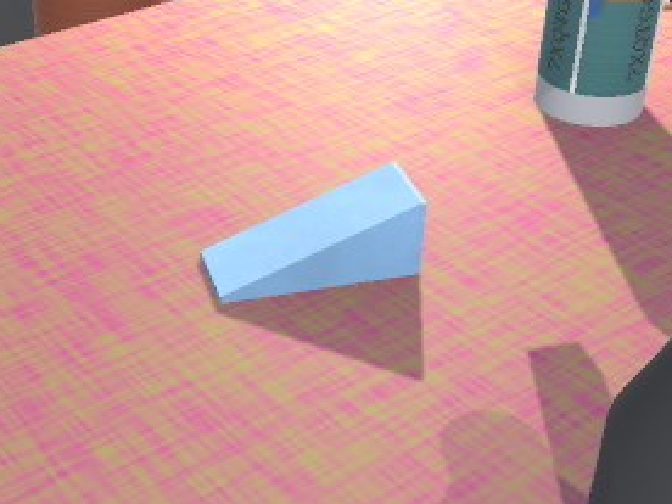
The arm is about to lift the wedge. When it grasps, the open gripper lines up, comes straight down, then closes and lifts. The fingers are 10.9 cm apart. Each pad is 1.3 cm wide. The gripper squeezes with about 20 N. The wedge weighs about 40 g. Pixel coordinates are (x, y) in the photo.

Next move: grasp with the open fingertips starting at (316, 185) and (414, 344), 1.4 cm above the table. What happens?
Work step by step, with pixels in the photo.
Way in: clear.
The fingers overlap it by 1.1 cm from their tips.
Width at the pads: 3.1 cm
Once gripped, the pads press on it head-on.
Weight: about 40 g
Center of mass: (337, 237), 0.3 cm horizontally from the middle of where it's gripped
The pads can hold that.
Answer: It's held firmly, and lifts cleanly.
